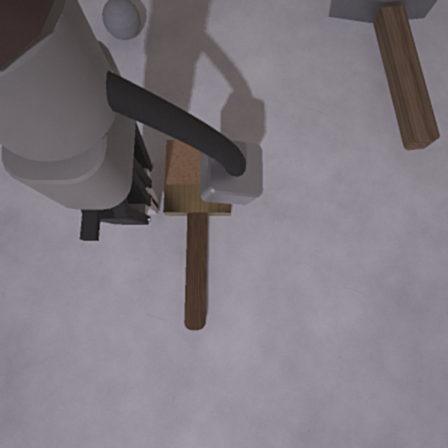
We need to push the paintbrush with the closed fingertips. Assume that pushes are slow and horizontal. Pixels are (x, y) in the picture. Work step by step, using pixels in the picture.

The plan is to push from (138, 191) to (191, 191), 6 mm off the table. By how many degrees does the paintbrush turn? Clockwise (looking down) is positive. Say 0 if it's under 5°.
Center of mass: (197, 208)
Looking along the push, its line passes 16 mm left of the center of mass.
Pushing on the left turns it clockwise.
Answer: 16
